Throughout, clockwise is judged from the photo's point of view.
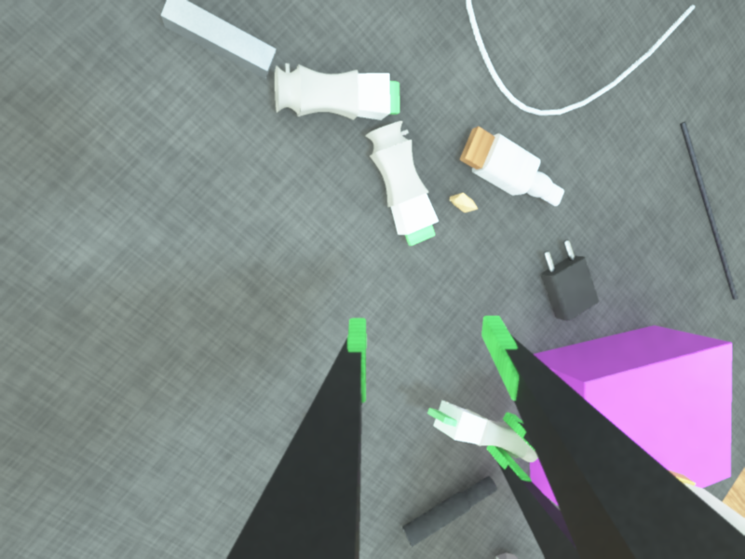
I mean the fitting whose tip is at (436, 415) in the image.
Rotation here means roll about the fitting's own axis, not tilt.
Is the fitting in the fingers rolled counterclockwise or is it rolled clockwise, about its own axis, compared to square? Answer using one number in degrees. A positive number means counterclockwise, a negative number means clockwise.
15

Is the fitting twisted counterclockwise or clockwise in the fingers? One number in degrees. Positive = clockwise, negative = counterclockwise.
-15
